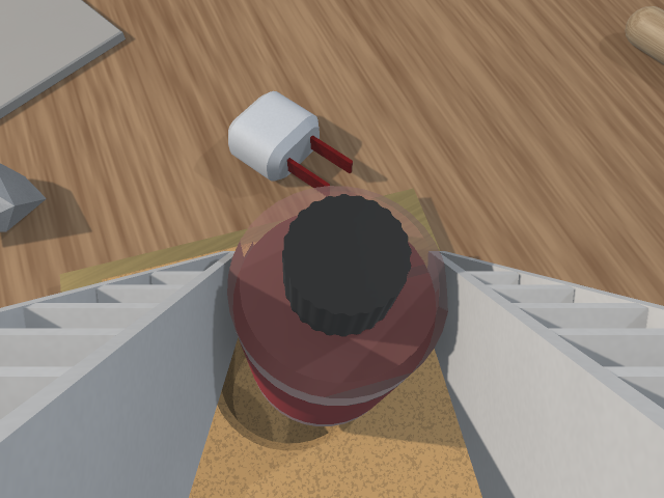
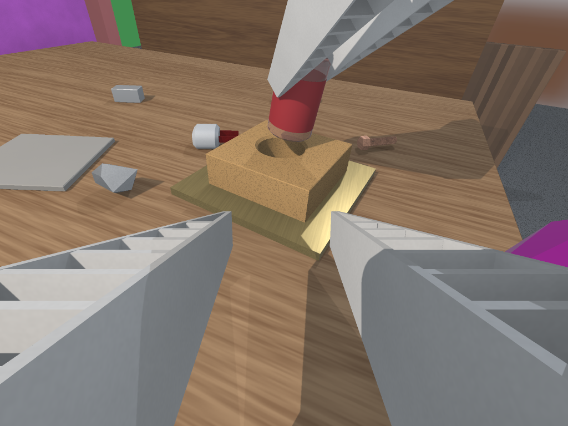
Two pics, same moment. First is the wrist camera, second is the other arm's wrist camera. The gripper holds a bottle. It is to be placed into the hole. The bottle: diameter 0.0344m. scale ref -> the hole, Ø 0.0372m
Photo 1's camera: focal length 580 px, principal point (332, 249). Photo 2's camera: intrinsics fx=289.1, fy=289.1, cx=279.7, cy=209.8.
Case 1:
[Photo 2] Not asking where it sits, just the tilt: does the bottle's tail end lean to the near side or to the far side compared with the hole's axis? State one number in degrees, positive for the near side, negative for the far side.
2

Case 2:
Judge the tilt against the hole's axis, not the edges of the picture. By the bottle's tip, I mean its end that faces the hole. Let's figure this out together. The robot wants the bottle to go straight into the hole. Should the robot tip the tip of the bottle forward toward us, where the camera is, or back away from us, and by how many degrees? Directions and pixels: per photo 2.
Forward toward us, 2 degrees.

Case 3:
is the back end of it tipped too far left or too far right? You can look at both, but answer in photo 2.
right

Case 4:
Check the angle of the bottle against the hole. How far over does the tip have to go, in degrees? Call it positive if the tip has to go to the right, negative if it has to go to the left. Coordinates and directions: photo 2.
+8°

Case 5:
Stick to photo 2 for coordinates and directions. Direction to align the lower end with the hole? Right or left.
left

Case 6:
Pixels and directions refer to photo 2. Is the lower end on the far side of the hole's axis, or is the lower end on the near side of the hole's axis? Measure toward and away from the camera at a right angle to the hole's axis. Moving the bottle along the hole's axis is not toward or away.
far side

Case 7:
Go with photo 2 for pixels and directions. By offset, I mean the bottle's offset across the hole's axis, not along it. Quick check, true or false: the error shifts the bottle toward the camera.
False
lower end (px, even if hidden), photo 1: (323, 352)
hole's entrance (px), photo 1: (292, 365)
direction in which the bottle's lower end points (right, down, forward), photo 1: [-0.06, 0.36, 0.93]
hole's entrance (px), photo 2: (281, 145)
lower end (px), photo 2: (289, 131)
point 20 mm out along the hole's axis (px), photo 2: (283, 120)
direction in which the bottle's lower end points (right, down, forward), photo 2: [-0.18, 0.74, 0.65]
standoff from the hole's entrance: 8.8 mm
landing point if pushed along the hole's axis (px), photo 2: (288, 142)
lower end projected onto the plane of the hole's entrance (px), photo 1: (323, 363)

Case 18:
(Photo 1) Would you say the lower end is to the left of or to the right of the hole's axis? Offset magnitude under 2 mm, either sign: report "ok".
right
